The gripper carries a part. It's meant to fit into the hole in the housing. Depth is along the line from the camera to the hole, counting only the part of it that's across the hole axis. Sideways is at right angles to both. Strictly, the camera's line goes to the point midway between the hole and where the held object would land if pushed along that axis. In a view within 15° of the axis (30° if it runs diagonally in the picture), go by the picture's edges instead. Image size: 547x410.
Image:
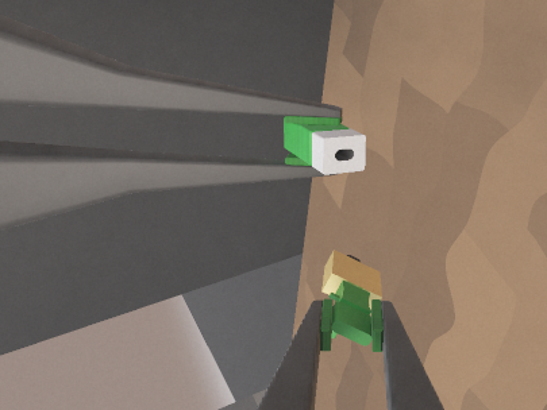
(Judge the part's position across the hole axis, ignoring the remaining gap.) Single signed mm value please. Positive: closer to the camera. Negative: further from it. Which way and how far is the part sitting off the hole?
-17.9

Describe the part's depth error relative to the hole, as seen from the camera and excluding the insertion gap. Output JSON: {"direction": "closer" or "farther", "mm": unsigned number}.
{"direction": "farther", "mm": 17.9}

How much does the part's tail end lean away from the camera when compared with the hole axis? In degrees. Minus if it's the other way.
-22

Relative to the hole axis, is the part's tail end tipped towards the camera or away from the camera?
Towards

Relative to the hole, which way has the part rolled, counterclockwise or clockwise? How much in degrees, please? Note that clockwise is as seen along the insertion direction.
Clockwise, 27 deg

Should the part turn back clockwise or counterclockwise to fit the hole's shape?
counterclockwise

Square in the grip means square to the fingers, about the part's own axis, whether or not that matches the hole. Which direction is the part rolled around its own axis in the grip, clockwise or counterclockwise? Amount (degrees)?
Clockwise, 27 deg

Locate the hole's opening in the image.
(344, 154)

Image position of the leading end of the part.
(352, 260)

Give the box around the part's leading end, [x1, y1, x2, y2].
[344, 254, 360, 266]

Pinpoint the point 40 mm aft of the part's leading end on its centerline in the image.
(351, 327)

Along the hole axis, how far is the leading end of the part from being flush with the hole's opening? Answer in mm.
4.4 mm

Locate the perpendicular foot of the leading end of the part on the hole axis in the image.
(351, 159)

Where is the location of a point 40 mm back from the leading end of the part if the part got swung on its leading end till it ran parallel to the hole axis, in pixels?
(431, 328)

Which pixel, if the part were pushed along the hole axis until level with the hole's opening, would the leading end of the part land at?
(345, 254)
